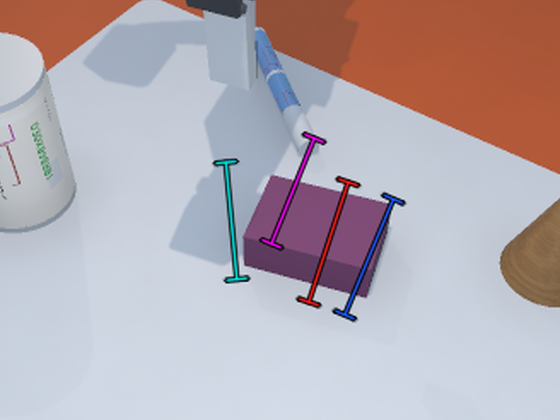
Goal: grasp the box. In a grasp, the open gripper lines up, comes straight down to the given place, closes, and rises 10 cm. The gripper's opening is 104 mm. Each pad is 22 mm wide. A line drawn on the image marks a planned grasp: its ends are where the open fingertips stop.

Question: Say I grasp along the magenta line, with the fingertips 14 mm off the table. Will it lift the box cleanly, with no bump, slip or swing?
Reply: No.
